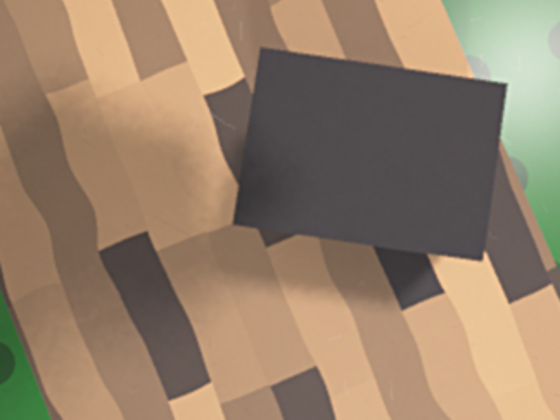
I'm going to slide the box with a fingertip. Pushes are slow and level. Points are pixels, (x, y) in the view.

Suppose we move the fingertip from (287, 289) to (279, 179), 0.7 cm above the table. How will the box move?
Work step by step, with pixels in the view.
In the view, it goes mostly up.
The center of mass is at (371, 165). Projected to the push's height, it's at (371, 171).
The push's line passes left of the center of mass.
Pushing up, left of the center of mass, turns it clockwise.
Answer: It slides, and turns clockwise by about 35° (seen from above).
